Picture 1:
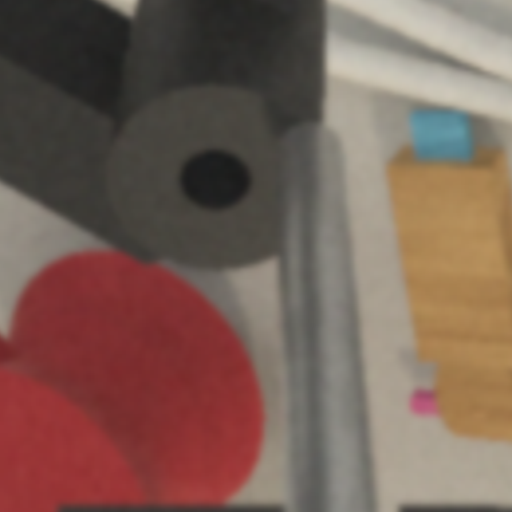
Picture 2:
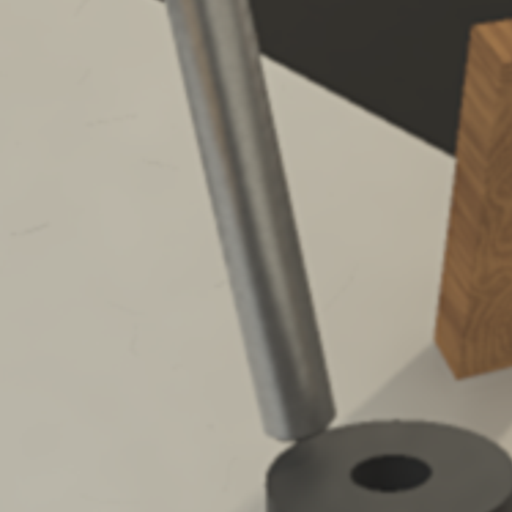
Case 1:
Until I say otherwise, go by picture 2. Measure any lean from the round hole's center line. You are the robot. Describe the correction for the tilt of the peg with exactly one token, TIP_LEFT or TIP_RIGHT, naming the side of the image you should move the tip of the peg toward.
TIP_LEFT
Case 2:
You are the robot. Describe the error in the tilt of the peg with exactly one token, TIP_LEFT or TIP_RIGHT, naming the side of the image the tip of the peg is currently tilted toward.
TIP_RIGHT
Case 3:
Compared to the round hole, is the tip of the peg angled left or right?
Right.
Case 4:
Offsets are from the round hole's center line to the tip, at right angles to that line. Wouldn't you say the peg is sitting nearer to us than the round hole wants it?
No
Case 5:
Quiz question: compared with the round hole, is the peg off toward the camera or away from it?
Away from it
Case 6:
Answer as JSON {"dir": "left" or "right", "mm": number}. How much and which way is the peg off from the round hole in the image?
{"dir": "left", "mm": 6.0}
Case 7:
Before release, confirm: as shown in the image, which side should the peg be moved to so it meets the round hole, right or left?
Right
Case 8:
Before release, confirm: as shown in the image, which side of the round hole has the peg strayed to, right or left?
Left
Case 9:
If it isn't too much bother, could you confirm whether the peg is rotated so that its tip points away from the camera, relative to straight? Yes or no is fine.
Yes
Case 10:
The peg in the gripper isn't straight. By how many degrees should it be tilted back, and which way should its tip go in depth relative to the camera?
2°, tip toward the camera
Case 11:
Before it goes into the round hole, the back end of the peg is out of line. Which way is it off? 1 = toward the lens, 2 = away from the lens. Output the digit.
1
